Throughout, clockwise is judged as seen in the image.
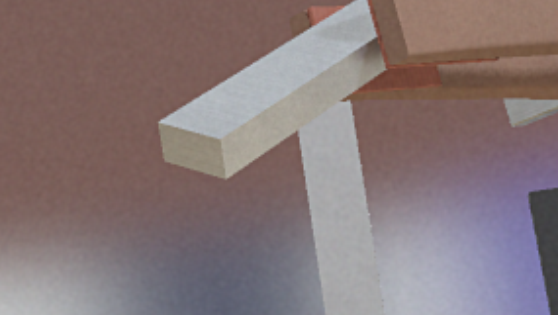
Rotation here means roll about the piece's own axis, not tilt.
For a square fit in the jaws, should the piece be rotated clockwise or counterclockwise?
counterclockwise
